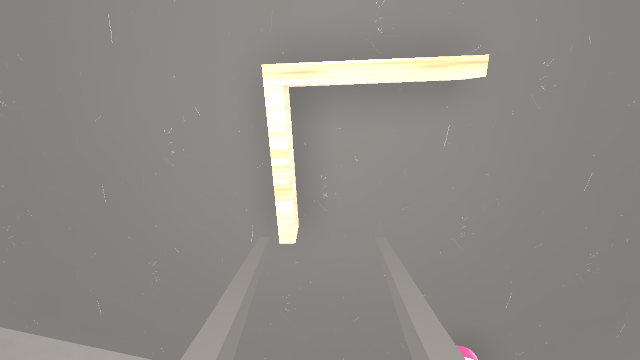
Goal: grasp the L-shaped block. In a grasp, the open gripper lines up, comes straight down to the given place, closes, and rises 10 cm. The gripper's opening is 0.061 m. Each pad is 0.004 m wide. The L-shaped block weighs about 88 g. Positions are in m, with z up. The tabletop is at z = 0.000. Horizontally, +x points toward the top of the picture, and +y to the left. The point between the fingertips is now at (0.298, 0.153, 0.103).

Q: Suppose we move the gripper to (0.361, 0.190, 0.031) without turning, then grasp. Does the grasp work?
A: Yes

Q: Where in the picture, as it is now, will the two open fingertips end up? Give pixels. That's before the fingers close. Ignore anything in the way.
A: (235, 118) and (314, 118)

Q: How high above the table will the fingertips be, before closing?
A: 0.031 m

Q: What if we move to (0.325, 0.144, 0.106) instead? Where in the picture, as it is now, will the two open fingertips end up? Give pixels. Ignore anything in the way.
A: (282, 198) and (395, 198)

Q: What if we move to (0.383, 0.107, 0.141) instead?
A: (370, 76) and (552, 75)

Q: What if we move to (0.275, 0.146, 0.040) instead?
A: (294, 223) and (366, 223)

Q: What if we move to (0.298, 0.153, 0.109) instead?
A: (268, 244) and (376, 244)
